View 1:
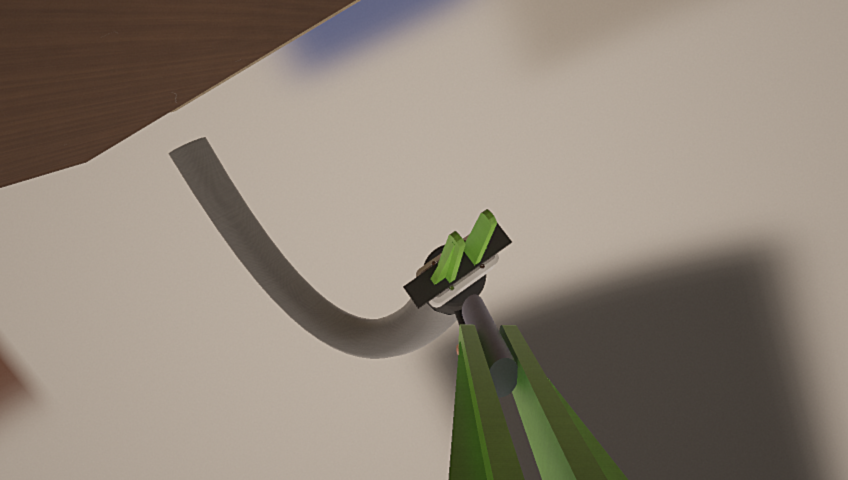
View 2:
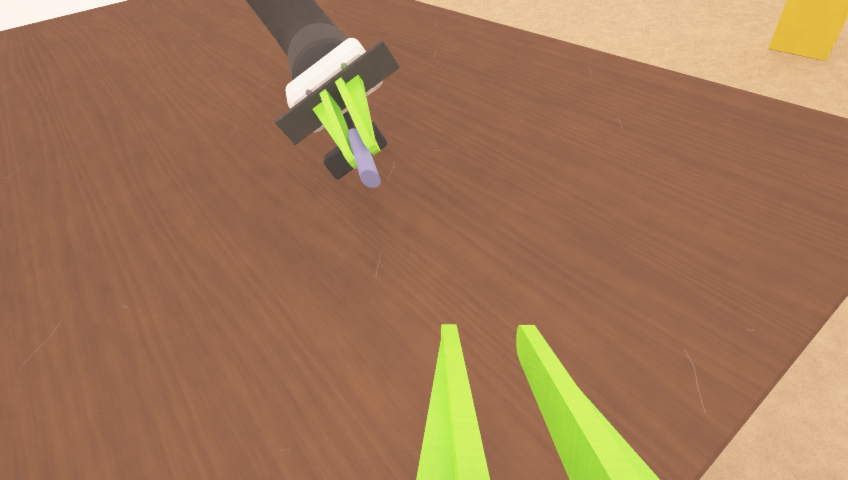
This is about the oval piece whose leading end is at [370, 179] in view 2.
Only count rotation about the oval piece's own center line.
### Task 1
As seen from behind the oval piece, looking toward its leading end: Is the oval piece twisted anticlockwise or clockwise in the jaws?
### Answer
clockwise
